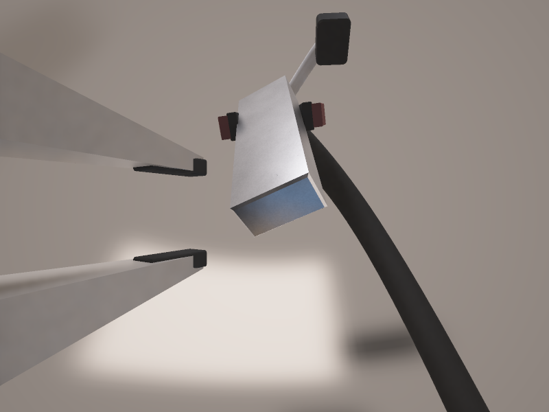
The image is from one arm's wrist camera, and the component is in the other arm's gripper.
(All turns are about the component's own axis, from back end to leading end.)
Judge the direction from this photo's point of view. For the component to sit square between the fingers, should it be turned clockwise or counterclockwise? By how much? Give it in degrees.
clockwise, 21°
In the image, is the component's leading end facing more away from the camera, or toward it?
toward
